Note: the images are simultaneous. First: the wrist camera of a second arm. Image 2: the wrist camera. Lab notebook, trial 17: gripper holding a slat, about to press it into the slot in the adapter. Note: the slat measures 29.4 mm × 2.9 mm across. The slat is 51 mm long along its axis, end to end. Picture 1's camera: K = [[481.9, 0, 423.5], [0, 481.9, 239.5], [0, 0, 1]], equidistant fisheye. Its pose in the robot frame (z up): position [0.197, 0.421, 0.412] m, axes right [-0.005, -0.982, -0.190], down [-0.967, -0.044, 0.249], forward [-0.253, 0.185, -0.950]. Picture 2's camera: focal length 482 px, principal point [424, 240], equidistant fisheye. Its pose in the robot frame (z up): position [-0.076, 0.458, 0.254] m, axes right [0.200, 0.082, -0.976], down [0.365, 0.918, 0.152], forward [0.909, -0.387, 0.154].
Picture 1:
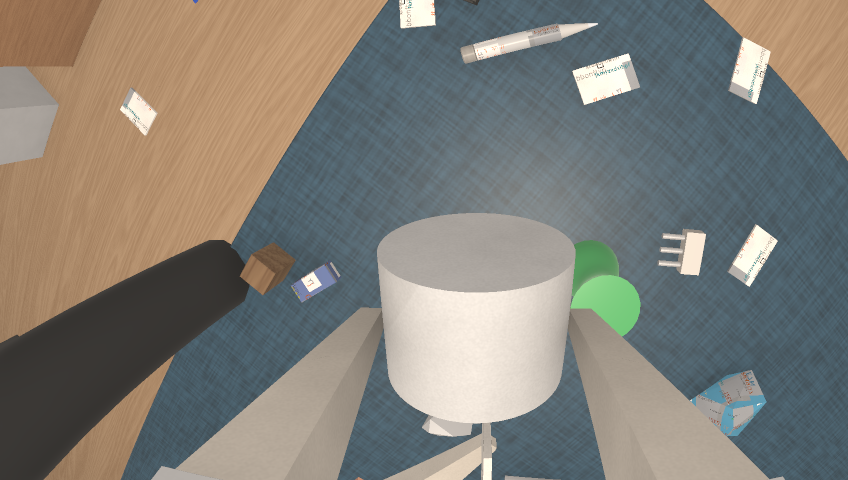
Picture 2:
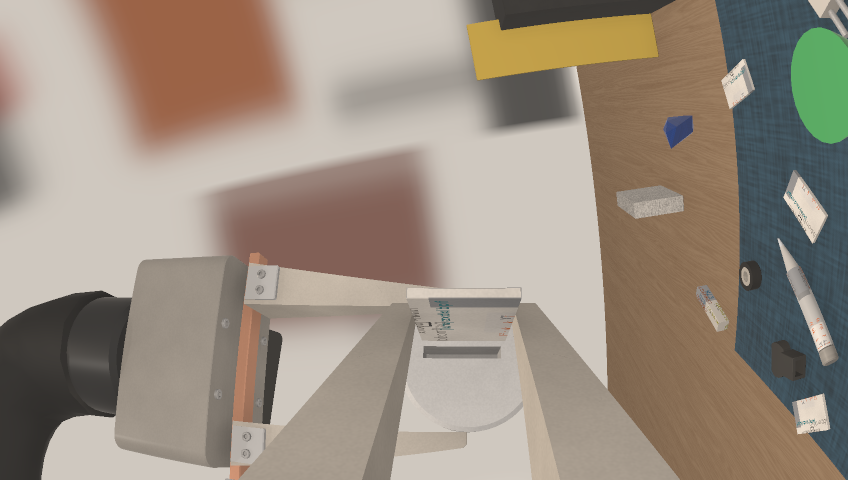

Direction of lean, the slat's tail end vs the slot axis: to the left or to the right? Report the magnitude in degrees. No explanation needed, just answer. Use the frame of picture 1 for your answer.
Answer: Right, 1.3°

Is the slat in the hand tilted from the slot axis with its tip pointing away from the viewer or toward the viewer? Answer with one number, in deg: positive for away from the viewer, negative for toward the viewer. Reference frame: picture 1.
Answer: +0.4

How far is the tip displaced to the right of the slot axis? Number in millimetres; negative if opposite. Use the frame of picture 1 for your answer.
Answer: +1.1

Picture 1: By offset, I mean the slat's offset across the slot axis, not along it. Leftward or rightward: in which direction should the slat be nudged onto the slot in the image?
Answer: Leftward
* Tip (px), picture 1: [486, 428]
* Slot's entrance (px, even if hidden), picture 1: [486, 373]
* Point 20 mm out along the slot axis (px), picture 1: [484, 417]
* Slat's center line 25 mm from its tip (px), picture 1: [485, 473]
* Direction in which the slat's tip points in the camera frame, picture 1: [-0.06, -0.93, -0.37]
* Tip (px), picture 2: [463, 337]
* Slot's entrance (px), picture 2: [462, 352]
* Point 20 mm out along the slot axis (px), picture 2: [462, 343]
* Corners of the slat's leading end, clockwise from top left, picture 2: [422, 332], [505, 333], [505, 341], [422, 340]
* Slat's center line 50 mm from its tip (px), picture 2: [463, 293]
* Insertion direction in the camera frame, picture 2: [0.07, 0.39, 0.92]
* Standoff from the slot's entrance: 25.7 mm
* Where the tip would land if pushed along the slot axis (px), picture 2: [463, 349]
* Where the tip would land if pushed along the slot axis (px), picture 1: [489, 372]

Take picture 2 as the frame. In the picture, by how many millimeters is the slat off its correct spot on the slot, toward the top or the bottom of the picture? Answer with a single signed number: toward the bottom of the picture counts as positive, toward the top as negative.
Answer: -1.1 mm

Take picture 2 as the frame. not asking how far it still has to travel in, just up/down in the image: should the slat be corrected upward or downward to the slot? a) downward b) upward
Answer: a
